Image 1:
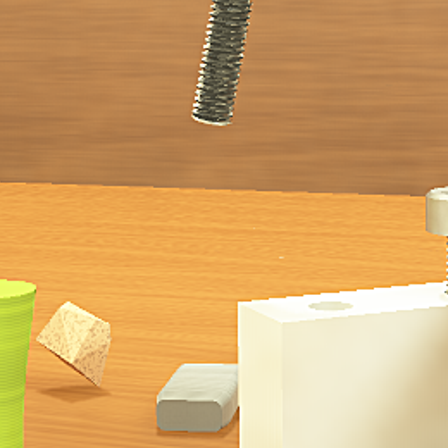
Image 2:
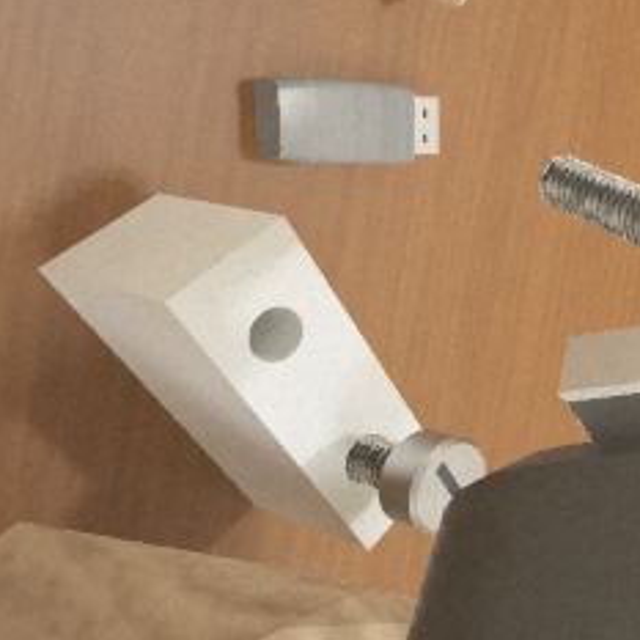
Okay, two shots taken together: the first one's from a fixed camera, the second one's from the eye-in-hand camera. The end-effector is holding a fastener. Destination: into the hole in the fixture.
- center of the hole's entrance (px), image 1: (330, 306)
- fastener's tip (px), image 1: (211, 121)
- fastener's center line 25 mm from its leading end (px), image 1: (229, 18)
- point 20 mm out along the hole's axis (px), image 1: (330, 216)
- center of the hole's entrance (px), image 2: (276, 334)
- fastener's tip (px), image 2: (558, 179)
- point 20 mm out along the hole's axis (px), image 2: (354, 355)
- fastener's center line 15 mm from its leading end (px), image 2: (618, 206)
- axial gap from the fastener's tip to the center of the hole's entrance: 38.8 mm
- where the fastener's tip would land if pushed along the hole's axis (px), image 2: (404, 159)
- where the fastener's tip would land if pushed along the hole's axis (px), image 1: (213, 280)
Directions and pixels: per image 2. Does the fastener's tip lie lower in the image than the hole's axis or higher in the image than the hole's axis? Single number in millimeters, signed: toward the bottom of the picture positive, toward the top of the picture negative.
-37.1
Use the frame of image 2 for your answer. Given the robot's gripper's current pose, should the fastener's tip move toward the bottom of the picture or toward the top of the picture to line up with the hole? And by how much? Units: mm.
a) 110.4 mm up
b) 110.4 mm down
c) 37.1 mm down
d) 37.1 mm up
c
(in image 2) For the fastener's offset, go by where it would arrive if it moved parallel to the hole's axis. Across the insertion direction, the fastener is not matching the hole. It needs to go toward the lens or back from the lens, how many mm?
Toward the lens, 19.2 mm.
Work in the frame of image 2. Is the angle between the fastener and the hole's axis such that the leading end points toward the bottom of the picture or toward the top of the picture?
up
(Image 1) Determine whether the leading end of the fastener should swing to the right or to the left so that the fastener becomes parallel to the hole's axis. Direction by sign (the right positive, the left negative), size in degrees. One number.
11
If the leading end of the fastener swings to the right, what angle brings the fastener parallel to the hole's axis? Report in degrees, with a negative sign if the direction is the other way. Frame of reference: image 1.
11
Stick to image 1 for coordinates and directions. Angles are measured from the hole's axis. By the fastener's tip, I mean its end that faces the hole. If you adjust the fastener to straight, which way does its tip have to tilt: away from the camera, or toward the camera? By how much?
Toward the camera, 7 degrees
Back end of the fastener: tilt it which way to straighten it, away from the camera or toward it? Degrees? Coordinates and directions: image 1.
Away from the camera, 7°
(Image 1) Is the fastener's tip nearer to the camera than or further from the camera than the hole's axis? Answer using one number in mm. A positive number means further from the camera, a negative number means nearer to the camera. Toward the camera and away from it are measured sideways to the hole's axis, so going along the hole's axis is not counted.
31.8
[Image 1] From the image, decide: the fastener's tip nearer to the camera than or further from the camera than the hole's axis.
further
